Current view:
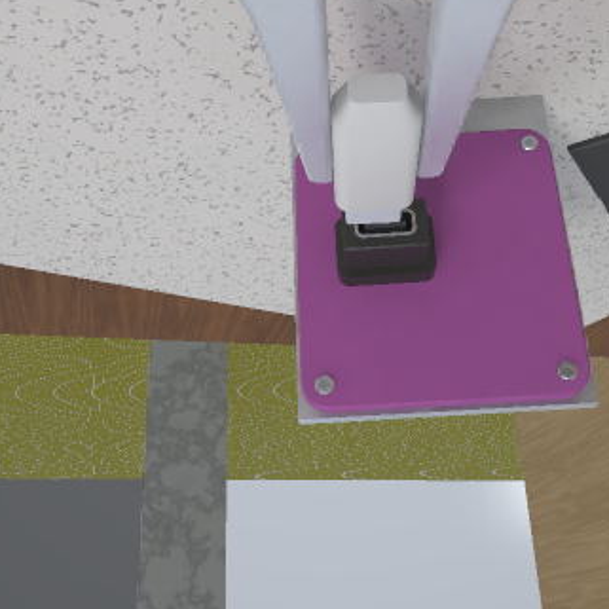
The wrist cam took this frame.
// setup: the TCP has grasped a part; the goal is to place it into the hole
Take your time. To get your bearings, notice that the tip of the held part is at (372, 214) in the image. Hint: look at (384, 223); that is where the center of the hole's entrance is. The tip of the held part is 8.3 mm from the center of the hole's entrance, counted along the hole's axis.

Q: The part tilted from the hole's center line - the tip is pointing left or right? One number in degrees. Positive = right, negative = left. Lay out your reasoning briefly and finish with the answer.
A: Tip at (372, 214)
30 mm back along its center line: (375, 136)
If it were straight, that would be at (370, 138)
The difference has a component of 5.4 px right
At about 5.39 px/mm, that's 5.4 / 5.39 = 1.0 mm
Its tail end leans asin(1.0 / 30) = 2° that way, so its tip points left
So: -2
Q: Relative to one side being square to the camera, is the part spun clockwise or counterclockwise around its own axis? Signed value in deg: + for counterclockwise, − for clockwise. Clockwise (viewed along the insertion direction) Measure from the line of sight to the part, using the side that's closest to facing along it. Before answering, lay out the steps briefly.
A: Across its tip, its midline runs from (345, 215) to (400, 212)
Square to the camera, that would run from (345, 213) to (400, 215)
So it's rolled about 5° counterclockwise
So: 5
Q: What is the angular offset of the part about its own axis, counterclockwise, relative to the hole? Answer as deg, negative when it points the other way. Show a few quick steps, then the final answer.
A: Across its tip, its midline runs from (345, 215) to (400, 212)
Matched to the hole, that would run from (345, 215) to (400, 212)
So it's rolled about 0°
So: 0
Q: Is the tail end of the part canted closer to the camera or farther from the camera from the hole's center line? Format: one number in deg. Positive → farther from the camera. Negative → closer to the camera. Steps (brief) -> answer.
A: If it were straight, the part would be seen about 28° from end-on
It's seen about 29° from end-on
Its tail end leans 29 - 28 = 1° farther from the camera, so its tip points closer to the camera
So: 1
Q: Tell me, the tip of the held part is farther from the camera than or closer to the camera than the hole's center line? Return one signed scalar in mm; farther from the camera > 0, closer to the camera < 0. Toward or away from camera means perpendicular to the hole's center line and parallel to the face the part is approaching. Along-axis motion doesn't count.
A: -2.0
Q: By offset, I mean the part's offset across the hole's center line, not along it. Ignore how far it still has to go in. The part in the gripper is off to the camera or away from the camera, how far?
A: To the camera, 2.0 mm.
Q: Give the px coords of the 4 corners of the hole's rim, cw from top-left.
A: (357, 214), (411, 211), (413, 231), (358, 235)
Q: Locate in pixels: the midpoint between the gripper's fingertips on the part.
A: (374, 169)
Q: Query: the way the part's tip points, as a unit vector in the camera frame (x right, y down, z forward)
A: [0.03, 0.46, 0.89]
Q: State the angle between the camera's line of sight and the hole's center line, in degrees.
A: 27
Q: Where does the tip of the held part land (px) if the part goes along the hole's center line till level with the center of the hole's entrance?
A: (373, 231)
